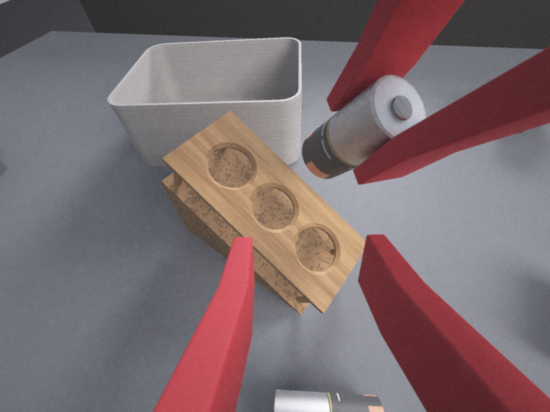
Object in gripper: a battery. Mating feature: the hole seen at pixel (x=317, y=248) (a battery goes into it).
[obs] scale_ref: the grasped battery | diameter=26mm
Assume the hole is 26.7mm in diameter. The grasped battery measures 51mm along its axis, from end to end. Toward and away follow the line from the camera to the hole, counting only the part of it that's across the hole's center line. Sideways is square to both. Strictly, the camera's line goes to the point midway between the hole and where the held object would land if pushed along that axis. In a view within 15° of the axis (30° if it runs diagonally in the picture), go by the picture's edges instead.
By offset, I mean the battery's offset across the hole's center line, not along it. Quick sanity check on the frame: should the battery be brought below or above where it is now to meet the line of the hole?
Below

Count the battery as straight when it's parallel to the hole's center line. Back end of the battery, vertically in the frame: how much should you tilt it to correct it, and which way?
10°, up

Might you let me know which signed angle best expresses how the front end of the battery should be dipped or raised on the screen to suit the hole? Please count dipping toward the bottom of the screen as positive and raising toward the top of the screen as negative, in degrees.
+10°
